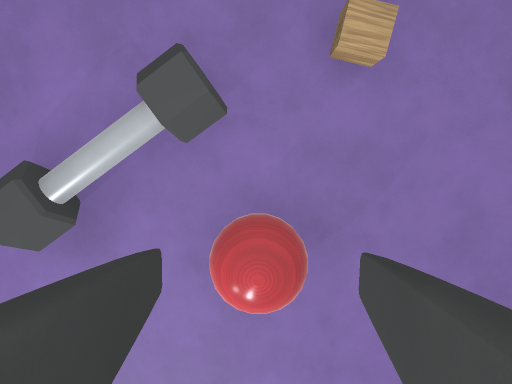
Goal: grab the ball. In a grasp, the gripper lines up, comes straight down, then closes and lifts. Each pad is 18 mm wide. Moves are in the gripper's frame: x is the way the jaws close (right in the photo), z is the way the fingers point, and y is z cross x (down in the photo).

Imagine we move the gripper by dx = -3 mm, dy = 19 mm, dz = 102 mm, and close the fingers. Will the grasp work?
Yes
